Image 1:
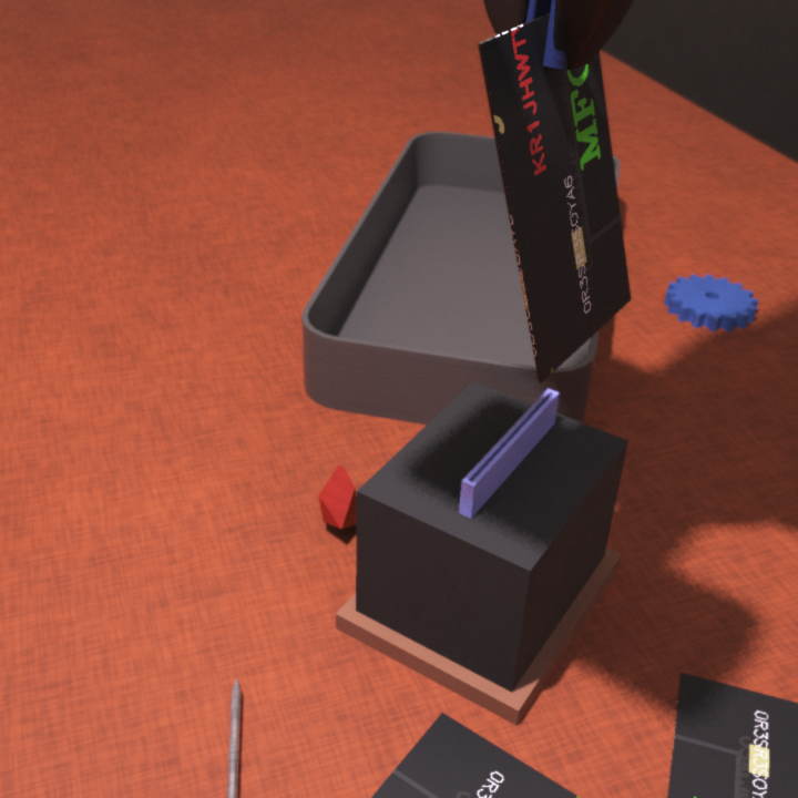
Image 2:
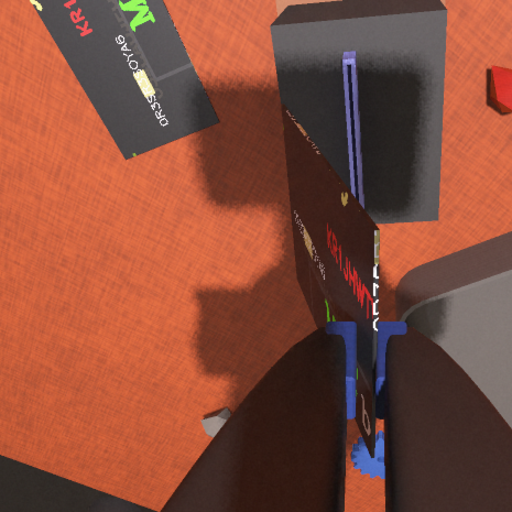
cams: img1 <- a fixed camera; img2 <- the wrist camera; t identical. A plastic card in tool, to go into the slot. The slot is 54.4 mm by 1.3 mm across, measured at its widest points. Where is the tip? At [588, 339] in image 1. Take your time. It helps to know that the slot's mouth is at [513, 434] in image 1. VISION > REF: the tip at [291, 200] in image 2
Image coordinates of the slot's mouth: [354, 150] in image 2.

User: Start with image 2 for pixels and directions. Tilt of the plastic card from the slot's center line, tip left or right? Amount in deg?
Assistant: Left, 16.7°
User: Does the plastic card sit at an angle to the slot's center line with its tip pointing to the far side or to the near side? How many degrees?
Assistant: Far side, 4.7°
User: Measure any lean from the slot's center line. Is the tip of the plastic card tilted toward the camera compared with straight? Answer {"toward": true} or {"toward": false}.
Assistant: {"toward": false}
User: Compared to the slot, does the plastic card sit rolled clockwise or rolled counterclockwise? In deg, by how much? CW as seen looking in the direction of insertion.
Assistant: Clockwise, 3.2°
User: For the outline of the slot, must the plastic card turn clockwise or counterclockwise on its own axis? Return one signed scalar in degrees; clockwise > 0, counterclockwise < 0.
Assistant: -3.2
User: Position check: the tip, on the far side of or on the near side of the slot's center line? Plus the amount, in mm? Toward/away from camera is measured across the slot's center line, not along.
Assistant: Far side, 5.5 mm
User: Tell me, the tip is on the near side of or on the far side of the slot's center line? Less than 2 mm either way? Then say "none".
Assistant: Far side
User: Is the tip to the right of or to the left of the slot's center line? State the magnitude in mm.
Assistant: Left, 17.9 mm
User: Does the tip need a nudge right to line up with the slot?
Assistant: Yes
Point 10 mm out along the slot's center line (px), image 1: [516, 408]
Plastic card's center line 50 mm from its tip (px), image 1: [561, 163]
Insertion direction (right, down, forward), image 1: [-0.03, 0.81, 0.58]
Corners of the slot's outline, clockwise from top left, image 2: [347, 67], [351, 67], [360, 219], [356, 219]
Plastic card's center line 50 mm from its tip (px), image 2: [330, 276]
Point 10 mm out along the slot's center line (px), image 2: [353, 159]
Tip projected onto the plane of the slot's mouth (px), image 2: [303, 155]
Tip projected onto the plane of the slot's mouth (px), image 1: [568, 455]
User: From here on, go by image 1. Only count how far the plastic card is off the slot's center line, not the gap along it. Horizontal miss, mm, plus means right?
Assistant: 17.6 mm
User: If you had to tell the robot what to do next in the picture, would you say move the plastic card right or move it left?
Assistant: I'd say move it left.
